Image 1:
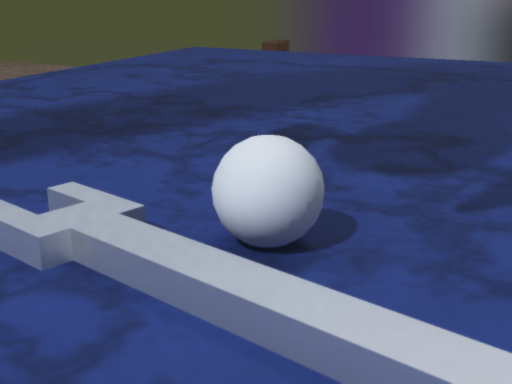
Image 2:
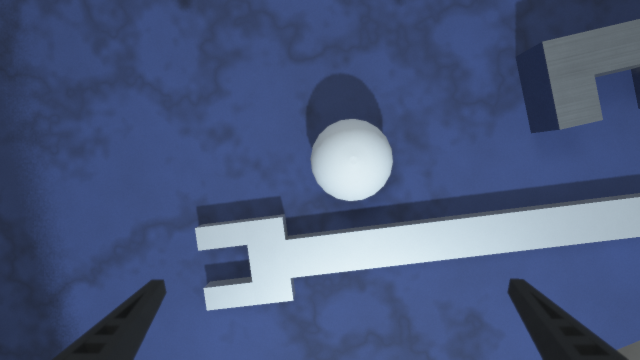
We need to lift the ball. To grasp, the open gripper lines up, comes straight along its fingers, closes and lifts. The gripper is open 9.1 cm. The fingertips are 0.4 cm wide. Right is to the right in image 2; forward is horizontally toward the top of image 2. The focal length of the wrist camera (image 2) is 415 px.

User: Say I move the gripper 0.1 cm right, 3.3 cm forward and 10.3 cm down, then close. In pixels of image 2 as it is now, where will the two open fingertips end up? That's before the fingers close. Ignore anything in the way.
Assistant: (246, 161) and (426, 159)

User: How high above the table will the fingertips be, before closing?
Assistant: 1.5 cm

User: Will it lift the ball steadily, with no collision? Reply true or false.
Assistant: true

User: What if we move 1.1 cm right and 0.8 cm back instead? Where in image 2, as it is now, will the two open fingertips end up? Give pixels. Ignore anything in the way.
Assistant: (207, 317) and (551, 317)

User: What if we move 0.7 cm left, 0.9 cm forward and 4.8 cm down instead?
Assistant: (195, 224) and (435, 222)
